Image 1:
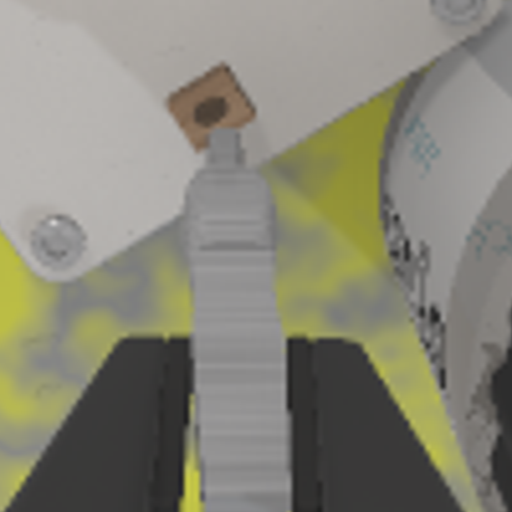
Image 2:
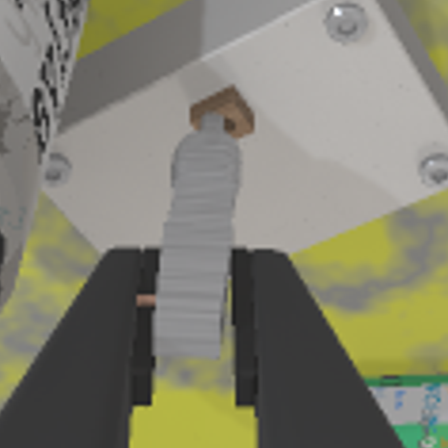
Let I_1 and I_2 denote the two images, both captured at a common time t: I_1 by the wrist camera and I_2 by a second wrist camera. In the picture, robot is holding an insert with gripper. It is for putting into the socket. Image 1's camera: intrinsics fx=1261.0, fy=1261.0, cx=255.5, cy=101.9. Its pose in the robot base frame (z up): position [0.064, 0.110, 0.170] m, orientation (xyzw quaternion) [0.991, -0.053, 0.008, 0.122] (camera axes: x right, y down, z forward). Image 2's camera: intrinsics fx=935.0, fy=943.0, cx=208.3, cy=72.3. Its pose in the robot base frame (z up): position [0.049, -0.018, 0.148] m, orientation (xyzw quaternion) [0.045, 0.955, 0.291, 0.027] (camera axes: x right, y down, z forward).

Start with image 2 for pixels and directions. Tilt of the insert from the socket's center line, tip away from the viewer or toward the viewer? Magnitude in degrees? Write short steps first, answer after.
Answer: If it were straight, the insert would be seen about 37° from end-on
It's seen about 22° from end-on
Its back end leans 37 - 22 = 15° toward the viewer, so its tip points away from the viewer
Final answer: away, 15 degrees
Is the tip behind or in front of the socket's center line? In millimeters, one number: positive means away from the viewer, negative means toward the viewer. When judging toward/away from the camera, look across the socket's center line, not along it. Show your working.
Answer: Image 2: tip at [212, 120], socket at [222, 127]
Image 1: tip at [224, 137], socket at [211, 112]
Let g be the gap along the axis, d the offset away from image 2's camera, and s the offset to the right in image 2
s ≈ -1.6 mm
In image 2 it looks -1.0 mm out along the axis: 0.61 g + 0.8 d + 0.01 s = -1.0
In image 1 it looks 2.9 mm out along the axis: 0.25 g - 0.97 d + 0.01 s = 2.9
Solving: g = 1.7 mm, d = -2.6 mm
Final answer: -2.6
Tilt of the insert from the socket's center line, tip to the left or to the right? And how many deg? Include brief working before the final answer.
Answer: Tip at [212, 120]
50 mm back along its center line: [191, 296]
If it were straight, that would be at [203, 385]
The difference has a component of 13.0 px to the left
At about 8.98 px/mm, that's 13.0 / 8.98 = 1.4 mm
Its back end leans asin(1.4 / 50) = 2° that way, so its tip points to the right
Final answer: right, 2 degrees
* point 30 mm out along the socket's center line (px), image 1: [209, 191]
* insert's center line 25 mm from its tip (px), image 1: [231, 264]
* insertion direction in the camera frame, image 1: [-0.03, -0.24, 0.97]
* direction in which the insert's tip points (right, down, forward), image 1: [-0.05, -0.48, 0.88]
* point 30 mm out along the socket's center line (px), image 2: [219, 263]
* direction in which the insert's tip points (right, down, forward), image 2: [0.05, -0.33, 0.94]
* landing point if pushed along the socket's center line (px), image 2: [212, 114]
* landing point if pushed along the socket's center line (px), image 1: [224, 133]
